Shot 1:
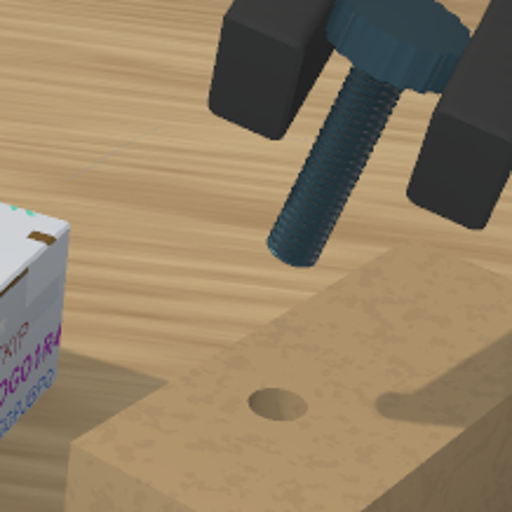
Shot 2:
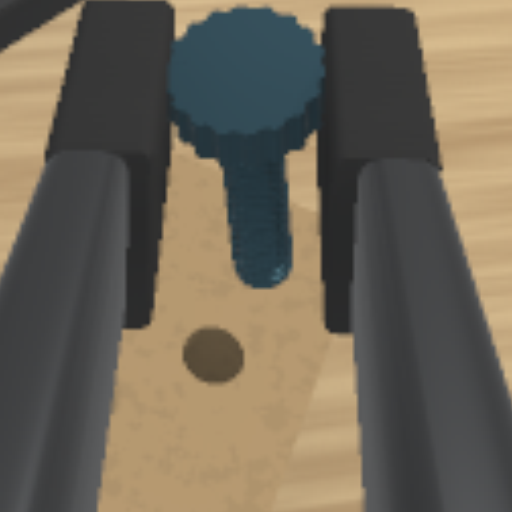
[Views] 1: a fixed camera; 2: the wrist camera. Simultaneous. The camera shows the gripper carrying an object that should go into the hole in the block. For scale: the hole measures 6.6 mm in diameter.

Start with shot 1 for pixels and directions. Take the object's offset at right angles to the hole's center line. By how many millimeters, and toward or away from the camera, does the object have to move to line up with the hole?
1.1 mm toward the camera.

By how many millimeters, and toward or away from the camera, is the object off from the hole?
1.1 mm away from the camera.

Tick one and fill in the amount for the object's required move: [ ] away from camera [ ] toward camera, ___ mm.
Toward camera, 1.1 mm

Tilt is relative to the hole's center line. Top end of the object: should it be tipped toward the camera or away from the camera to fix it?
away

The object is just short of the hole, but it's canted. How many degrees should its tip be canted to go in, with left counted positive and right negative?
-16°

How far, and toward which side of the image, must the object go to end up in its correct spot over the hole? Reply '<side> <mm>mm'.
right 0.9mm

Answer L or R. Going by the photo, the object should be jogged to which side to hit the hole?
R
